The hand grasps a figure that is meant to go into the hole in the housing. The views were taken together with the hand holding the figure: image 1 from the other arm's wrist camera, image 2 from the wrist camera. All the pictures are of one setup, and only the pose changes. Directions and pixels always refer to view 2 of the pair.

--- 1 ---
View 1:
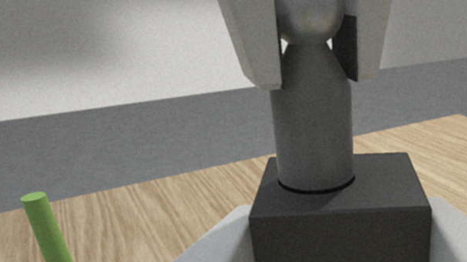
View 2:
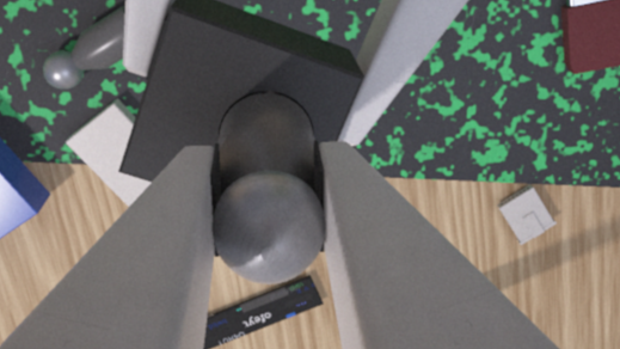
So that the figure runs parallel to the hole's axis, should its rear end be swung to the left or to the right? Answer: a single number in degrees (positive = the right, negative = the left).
0

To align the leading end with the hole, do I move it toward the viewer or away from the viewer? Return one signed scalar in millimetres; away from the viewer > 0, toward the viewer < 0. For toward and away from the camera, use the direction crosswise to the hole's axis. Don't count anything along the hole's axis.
0

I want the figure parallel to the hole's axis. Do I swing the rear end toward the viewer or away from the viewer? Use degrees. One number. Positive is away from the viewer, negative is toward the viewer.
0

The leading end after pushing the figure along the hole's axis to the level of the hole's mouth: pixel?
(266, 136)

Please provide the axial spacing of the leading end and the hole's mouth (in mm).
1

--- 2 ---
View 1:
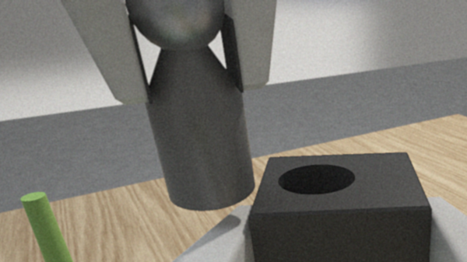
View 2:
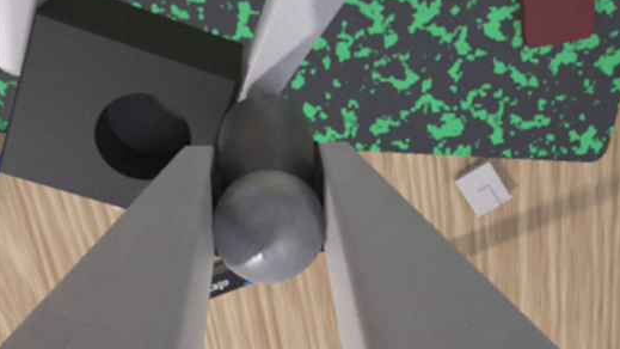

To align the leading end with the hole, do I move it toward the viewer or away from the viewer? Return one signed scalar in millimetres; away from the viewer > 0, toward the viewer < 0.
7

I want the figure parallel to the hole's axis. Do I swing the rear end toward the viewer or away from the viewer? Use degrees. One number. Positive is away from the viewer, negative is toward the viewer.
4

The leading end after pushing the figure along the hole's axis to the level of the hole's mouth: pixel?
(266, 133)

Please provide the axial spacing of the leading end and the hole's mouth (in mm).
2

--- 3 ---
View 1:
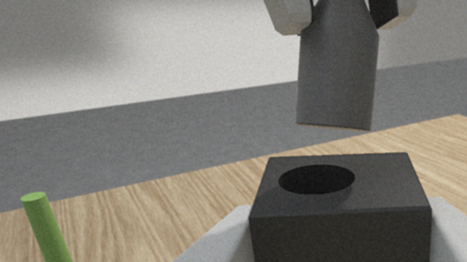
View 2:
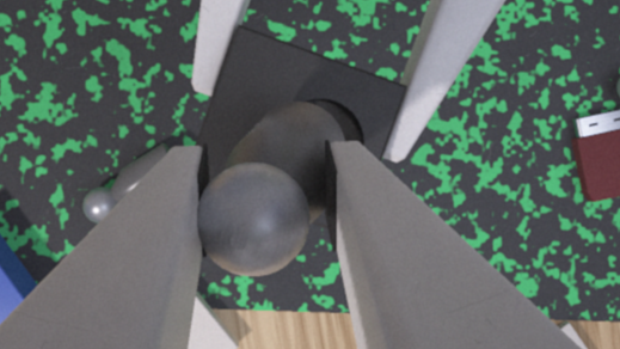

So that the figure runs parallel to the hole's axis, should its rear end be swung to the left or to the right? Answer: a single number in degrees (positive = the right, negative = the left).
13

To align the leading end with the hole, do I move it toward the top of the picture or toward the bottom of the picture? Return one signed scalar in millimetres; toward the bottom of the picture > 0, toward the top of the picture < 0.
-1

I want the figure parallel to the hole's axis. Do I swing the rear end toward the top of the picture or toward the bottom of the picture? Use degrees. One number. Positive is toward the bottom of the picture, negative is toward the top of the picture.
-15

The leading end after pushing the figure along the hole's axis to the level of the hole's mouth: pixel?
(297, 145)

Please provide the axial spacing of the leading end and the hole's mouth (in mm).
14

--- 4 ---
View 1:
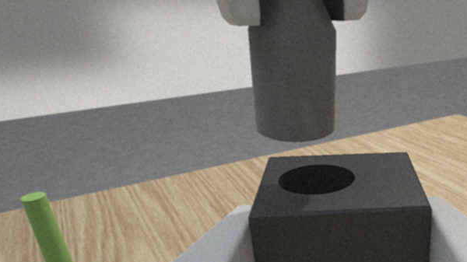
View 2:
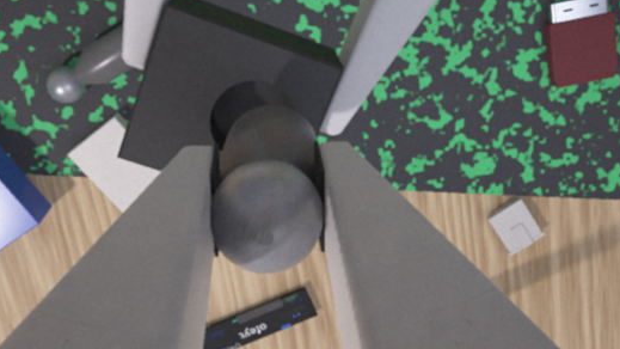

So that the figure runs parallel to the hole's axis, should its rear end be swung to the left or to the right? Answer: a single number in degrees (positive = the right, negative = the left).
2

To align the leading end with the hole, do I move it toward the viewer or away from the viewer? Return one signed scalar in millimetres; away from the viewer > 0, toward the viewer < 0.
-2

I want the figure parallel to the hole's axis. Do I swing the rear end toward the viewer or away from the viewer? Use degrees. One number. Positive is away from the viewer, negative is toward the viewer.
4

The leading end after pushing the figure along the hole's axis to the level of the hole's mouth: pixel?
(271, 131)

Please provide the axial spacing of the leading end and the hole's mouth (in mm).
15

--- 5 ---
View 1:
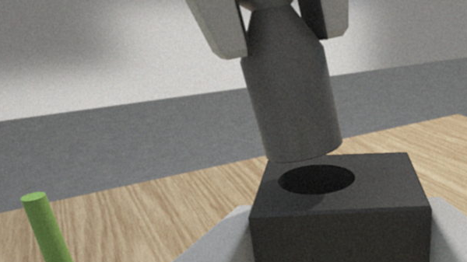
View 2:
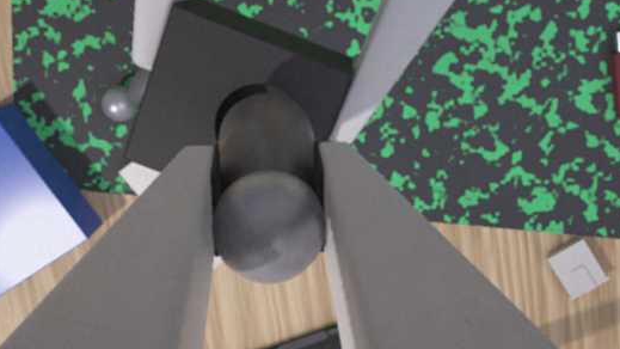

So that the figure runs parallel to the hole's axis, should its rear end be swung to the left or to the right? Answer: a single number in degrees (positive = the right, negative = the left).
-7

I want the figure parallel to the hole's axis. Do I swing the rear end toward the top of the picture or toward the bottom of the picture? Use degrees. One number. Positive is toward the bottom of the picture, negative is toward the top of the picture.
-6

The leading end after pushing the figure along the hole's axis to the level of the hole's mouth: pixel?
(270, 128)

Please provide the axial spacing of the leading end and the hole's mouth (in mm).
9

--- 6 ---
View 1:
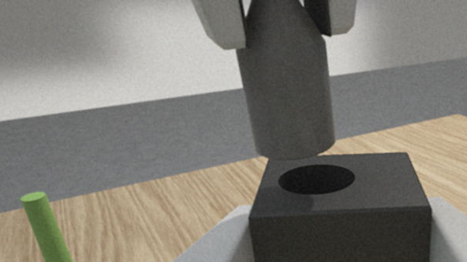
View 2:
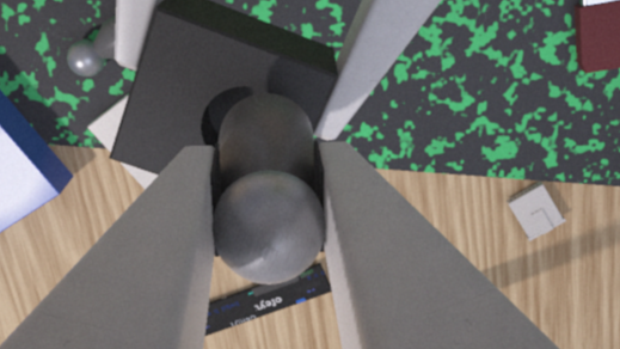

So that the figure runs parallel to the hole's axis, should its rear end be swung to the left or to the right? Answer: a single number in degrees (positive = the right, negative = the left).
-3

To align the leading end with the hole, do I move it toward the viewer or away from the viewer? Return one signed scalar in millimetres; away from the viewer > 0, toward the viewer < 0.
3

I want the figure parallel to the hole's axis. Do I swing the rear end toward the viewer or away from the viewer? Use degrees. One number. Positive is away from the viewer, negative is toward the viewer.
2

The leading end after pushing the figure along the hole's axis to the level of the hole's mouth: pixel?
(269, 120)

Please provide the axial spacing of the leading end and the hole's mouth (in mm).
12
